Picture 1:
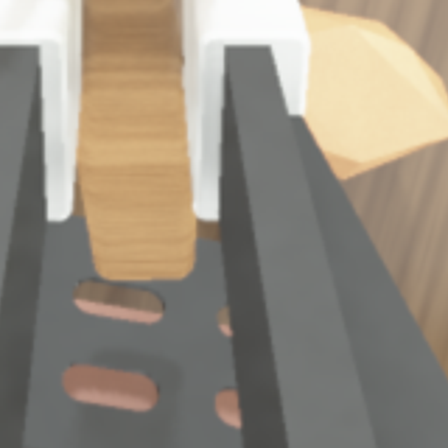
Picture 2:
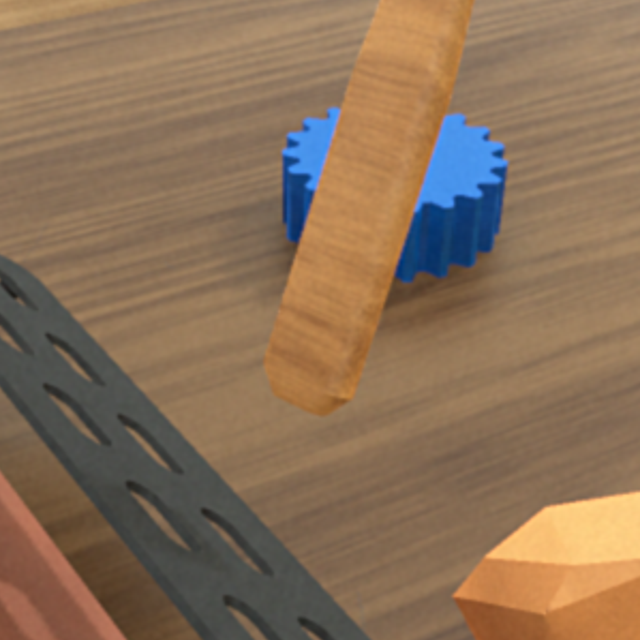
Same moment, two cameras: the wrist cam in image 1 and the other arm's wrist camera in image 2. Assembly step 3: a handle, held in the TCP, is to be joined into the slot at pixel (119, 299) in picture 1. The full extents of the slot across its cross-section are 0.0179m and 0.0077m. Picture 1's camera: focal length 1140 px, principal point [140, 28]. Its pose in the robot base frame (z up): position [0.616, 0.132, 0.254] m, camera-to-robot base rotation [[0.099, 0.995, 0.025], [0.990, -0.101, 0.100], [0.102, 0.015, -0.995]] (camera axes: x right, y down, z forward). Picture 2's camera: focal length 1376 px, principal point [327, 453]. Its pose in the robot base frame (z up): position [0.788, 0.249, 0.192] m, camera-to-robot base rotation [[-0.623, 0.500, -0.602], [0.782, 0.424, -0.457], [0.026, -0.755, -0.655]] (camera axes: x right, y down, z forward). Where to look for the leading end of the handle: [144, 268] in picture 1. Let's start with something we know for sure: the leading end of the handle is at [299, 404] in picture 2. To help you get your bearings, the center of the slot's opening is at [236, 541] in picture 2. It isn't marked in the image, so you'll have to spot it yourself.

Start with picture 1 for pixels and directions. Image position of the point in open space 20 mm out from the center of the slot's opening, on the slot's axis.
[141, 244]
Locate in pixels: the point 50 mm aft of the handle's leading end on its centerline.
[137, 148]
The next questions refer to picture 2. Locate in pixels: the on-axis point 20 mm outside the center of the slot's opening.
[311, 441]
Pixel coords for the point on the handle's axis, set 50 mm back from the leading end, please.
[403, 76]
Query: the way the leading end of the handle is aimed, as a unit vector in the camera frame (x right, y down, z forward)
[-0.30, 0.93, 0.22]
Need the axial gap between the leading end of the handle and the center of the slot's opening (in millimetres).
24.5 mm
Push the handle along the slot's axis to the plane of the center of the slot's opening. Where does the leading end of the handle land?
[206, 531]
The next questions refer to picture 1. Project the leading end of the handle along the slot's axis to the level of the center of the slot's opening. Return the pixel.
[116, 336]
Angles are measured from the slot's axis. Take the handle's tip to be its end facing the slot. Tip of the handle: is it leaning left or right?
Right.
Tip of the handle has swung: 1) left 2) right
2
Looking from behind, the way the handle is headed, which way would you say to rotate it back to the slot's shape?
Clockwise.
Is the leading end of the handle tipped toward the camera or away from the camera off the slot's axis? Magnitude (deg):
away, 17°
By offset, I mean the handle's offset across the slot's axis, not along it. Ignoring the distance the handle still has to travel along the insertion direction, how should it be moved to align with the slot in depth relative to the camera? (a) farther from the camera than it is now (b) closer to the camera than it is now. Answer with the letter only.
a
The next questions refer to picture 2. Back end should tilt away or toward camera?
away
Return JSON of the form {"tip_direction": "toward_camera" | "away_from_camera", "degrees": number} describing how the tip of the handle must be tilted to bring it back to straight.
{"tip_direction": "toward_camera", "degrees": 3}
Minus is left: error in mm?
-4.8 mm
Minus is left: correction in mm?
4.8 mm
